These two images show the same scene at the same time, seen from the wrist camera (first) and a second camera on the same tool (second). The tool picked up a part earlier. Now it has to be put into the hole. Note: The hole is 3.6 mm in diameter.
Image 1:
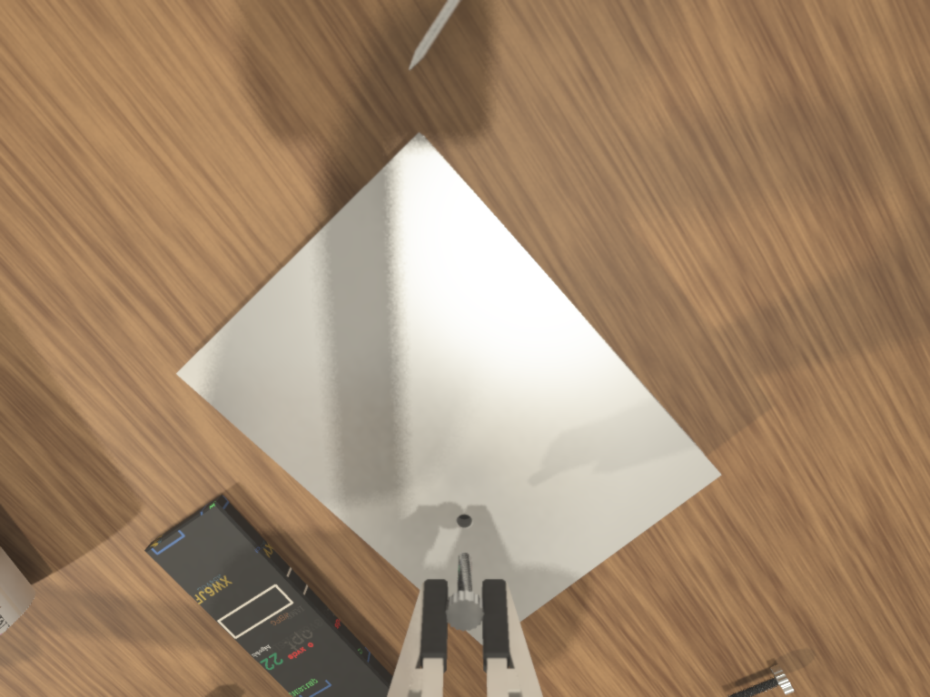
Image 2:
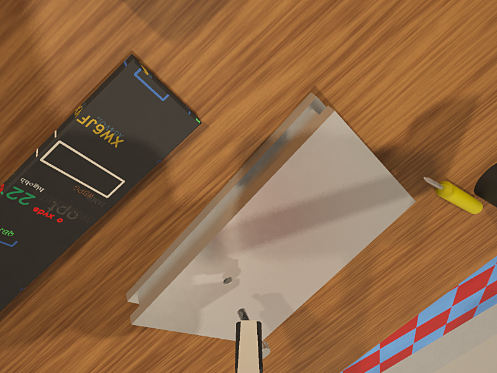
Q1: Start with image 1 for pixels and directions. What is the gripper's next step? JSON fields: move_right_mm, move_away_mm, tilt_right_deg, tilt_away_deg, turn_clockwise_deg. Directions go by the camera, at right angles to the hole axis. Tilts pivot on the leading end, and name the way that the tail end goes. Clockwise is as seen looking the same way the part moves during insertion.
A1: {"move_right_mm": 0.0, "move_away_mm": -0.1, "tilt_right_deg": 0, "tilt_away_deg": 0, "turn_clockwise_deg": 0}
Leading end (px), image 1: (464, 557)
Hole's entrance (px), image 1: (464, 521)
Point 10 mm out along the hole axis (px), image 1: (464, 548)
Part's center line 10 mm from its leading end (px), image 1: (464, 590)
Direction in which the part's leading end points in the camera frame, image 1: [0.00, -0.30, 0.95]
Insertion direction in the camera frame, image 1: [0.00, -0.30, 0.95]
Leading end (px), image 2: (240, 310)
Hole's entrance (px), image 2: (228, 281)
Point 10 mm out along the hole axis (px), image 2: (237, 303)
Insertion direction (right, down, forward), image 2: [-0.39, -0.59, 0.71]
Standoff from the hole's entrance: 13.2 mm
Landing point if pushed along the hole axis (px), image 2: (227, 281)
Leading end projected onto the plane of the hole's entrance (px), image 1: (464, 521)
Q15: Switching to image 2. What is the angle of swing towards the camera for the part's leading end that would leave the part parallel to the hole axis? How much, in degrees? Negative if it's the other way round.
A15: 0
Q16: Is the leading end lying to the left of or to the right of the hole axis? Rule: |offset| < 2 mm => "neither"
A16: neither
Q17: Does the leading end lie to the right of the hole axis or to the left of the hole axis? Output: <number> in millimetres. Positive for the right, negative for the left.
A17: -0.1
